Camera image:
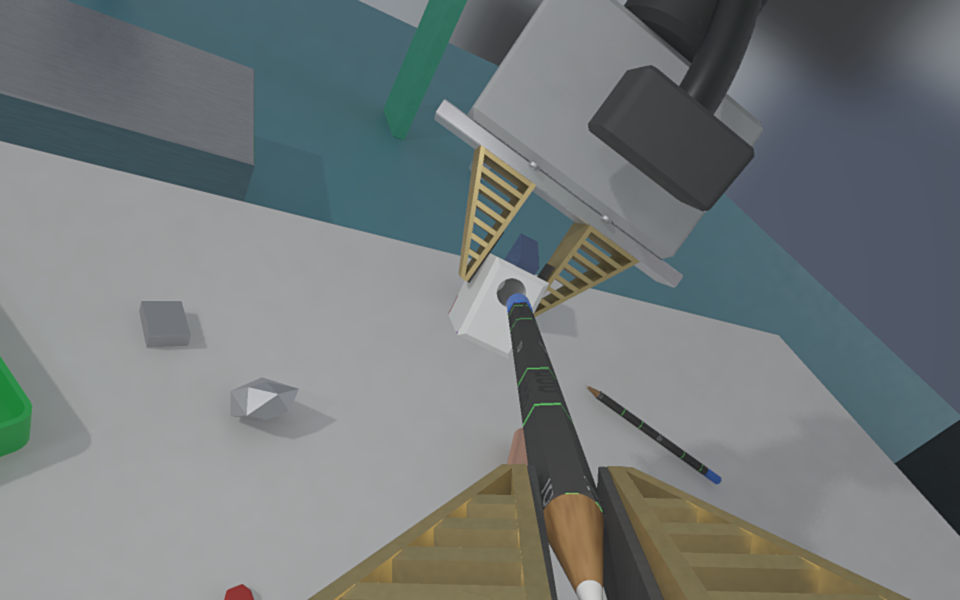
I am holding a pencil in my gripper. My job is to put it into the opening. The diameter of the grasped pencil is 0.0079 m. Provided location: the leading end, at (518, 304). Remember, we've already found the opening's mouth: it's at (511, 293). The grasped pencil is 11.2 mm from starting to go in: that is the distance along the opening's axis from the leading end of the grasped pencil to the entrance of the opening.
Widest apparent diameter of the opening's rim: 30 px
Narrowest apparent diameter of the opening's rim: 29 px
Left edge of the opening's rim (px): (496, 293)
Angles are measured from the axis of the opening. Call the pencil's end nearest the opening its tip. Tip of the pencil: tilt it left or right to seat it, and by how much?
Left by 8.9°
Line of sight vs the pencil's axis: 10.9 deg
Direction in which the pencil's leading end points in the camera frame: [0.02, -0.18, 0.98]
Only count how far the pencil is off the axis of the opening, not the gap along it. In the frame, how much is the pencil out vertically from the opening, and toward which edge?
2.2 mm, toward the bottom edge
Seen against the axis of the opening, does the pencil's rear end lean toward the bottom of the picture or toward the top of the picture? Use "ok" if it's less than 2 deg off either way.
ok
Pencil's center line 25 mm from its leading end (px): (522, 320)
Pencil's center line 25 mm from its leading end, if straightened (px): (535, 318)
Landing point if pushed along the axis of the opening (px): (511, 299)
